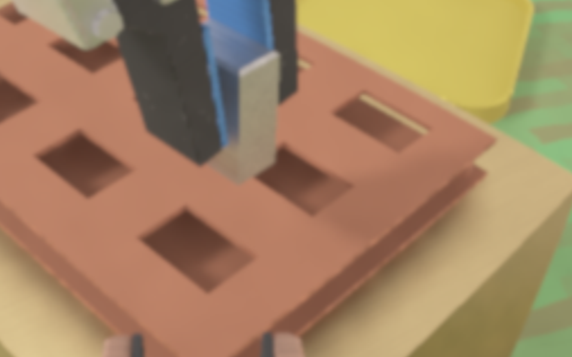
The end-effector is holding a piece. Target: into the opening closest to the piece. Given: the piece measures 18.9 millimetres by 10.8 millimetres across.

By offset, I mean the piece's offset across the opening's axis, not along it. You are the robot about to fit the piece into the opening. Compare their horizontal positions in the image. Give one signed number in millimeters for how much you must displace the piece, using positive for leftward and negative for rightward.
+6.7 mm

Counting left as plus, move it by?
6.7 mm

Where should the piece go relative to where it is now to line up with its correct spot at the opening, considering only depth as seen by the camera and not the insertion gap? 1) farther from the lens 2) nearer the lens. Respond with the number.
2

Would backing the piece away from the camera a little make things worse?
Yes

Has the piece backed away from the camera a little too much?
Yes
